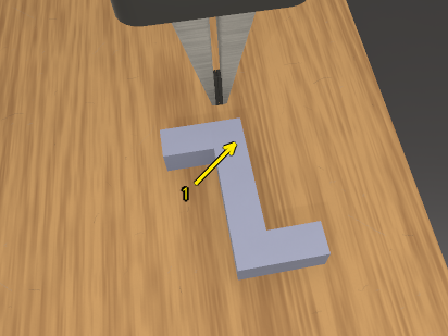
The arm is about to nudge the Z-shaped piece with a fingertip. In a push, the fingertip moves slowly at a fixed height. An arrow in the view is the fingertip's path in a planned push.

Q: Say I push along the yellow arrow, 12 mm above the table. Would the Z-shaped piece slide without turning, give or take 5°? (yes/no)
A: no
